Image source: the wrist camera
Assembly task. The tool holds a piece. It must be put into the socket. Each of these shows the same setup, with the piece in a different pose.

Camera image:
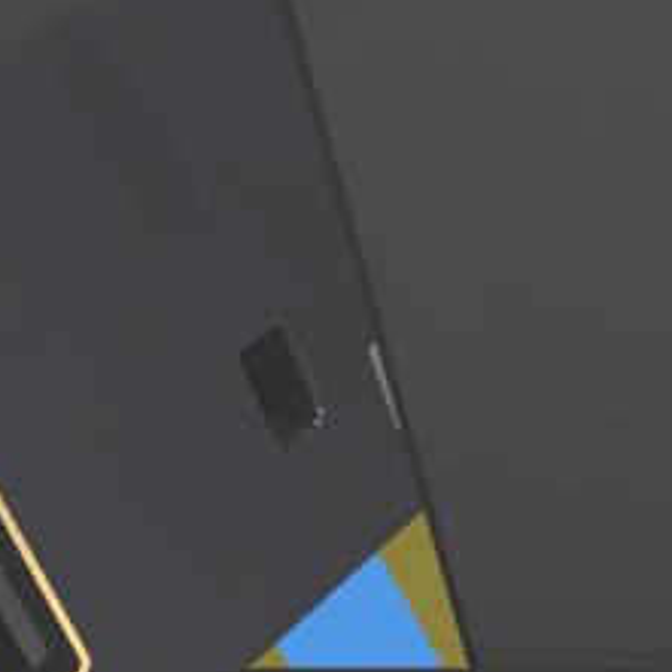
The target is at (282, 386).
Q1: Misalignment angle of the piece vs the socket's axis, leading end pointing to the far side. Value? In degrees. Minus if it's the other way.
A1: -4.3

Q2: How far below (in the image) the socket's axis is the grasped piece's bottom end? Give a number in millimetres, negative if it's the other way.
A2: -1.5

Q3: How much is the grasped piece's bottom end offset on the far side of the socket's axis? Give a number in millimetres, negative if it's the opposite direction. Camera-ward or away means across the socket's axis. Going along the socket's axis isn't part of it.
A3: -0.7

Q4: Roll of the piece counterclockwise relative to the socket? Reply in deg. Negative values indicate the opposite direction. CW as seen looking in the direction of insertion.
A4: 4.4

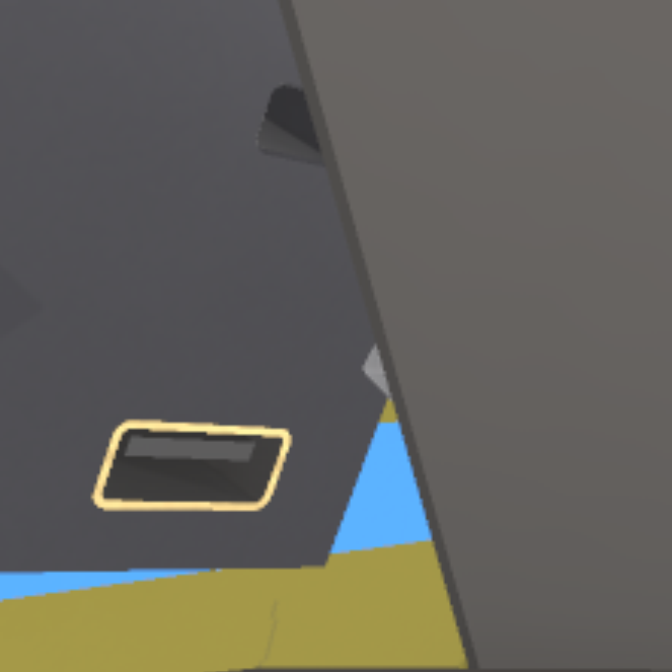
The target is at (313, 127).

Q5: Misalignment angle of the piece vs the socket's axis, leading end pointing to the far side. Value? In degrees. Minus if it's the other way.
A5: -2.1

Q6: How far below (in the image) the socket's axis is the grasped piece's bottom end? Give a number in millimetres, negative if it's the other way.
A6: 9.7

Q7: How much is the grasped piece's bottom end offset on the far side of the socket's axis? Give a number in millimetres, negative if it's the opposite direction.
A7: 3.2

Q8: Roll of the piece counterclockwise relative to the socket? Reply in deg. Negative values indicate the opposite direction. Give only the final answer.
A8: -31.3
